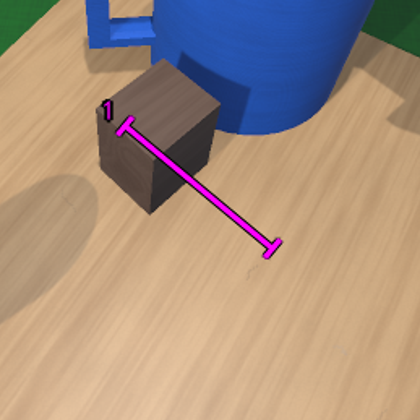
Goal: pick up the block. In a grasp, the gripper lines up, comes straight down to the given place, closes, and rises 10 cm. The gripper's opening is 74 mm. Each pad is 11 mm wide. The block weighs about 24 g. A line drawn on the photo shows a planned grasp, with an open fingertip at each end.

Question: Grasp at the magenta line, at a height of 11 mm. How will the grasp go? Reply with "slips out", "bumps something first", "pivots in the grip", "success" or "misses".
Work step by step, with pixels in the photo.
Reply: Open fingertips: [125, 125] and [272, 248]
Way in: clear.
The fingers overlap it by 31 mm from their tips.
Width at the pads: 27 mm
Once gripped, the pads press on it head-on.
Weight: about 24 g
Center of mass: [156, 138], 1 mm horizontally from the middle of where it's gripped
The pads can hold that.
Answer: success
